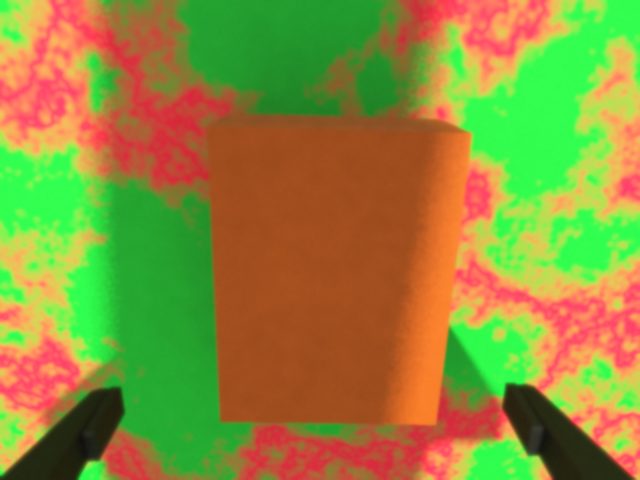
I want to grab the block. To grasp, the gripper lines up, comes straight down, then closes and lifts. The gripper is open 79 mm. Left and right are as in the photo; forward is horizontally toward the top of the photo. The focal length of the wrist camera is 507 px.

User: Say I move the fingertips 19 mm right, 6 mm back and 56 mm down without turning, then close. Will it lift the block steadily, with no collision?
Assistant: No.
